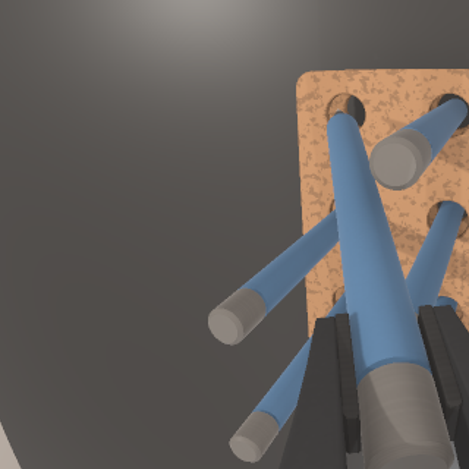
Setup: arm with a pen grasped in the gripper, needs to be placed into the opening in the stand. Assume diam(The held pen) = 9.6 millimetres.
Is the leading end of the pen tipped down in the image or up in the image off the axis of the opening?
Up

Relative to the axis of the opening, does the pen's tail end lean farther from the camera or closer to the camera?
Closer

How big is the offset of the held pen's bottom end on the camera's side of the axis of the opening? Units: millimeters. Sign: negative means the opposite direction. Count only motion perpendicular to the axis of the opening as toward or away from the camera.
3.2

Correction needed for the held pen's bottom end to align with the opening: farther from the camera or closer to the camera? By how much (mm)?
3.2 mm farther

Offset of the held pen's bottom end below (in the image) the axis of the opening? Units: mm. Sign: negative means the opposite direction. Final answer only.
-2.0

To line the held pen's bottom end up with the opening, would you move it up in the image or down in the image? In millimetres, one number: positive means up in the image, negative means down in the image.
-2.0

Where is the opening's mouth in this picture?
[345, 114]

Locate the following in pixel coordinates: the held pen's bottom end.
[338, 110]

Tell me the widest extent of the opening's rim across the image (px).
41

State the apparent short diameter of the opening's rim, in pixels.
39

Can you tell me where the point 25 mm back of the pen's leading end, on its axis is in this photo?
[343, 133]

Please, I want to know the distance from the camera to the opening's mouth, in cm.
18.4 cm

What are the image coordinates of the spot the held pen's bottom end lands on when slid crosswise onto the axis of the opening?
[331, 118]

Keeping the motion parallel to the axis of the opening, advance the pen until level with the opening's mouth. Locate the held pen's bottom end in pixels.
[351, 106]
